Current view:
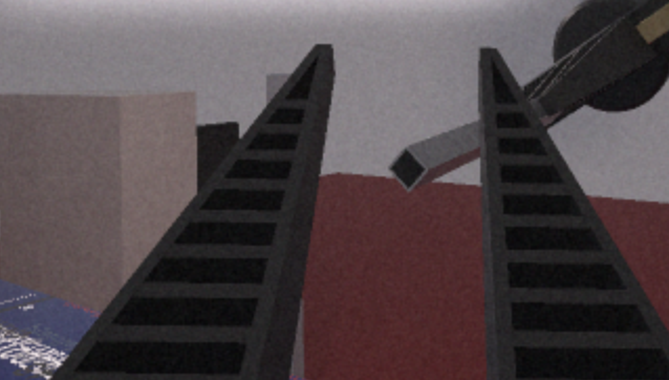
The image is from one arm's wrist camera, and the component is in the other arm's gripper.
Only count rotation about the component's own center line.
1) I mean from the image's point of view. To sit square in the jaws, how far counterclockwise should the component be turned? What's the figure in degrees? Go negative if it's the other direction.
-13

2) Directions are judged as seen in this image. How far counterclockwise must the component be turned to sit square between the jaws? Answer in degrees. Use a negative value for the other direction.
-13

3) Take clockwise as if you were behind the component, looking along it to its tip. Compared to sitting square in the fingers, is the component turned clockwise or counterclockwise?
Clockwise
